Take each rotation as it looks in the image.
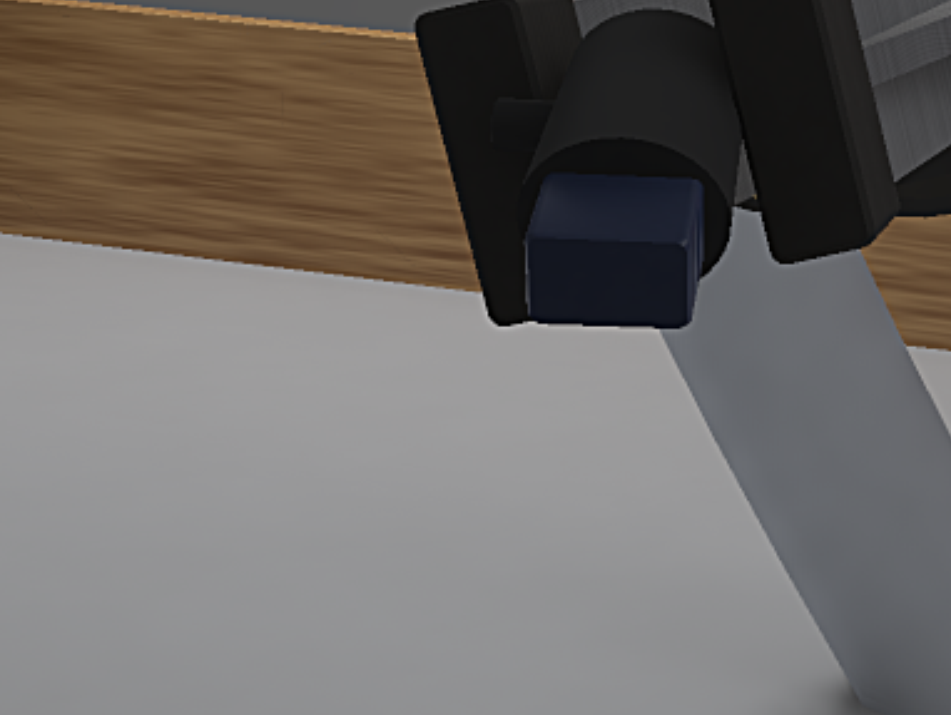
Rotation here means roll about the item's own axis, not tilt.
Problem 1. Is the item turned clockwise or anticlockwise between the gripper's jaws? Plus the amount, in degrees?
17° clockwise
